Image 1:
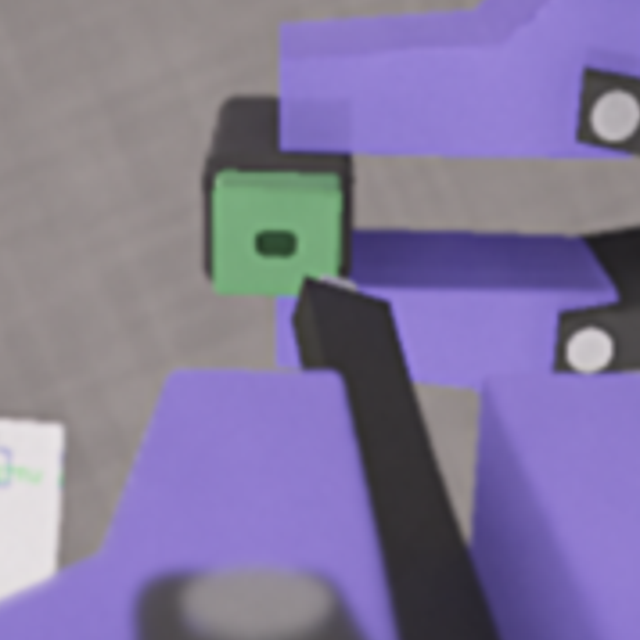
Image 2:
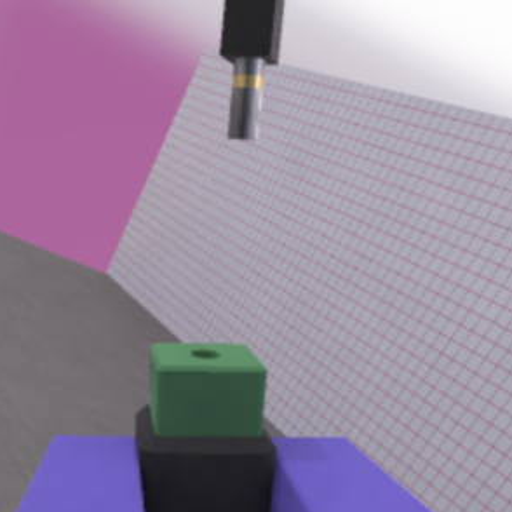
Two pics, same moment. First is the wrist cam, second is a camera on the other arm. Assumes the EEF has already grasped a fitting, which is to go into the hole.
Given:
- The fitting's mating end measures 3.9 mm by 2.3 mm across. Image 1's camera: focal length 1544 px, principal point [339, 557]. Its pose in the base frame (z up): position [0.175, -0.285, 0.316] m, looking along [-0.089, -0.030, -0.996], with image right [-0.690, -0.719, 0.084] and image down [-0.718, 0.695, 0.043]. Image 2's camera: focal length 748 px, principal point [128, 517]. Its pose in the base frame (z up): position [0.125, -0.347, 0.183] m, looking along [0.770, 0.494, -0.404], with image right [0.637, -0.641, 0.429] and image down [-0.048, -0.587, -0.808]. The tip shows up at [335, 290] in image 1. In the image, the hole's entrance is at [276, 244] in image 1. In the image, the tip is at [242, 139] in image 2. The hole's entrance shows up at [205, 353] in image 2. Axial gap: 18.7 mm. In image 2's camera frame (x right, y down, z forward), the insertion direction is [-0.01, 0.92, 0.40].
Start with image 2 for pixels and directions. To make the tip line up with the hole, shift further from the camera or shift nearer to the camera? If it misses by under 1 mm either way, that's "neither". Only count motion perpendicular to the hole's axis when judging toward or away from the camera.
further

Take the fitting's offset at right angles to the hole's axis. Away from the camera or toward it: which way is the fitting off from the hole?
toward

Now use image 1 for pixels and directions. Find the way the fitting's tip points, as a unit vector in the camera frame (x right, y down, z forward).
[-0.07, -0.43, 0.90]

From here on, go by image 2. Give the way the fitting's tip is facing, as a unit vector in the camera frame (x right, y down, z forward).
[-0.04, 0.89, 0.45]

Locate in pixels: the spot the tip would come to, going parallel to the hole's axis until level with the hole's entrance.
[227, 365]

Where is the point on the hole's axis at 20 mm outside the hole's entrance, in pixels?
[218, 126]

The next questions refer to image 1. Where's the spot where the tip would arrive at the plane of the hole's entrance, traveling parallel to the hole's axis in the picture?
[332, 231]

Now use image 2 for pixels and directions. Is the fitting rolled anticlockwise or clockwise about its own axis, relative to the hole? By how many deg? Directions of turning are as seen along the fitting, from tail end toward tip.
clockwise, 16.2 degrees

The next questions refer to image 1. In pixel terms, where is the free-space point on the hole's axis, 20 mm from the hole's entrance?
[271, 309]

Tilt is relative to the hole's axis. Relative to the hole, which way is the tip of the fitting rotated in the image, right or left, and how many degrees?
Left, 3.1 degrees

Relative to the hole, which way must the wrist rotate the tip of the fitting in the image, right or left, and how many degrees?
Right, 3.1 degrees
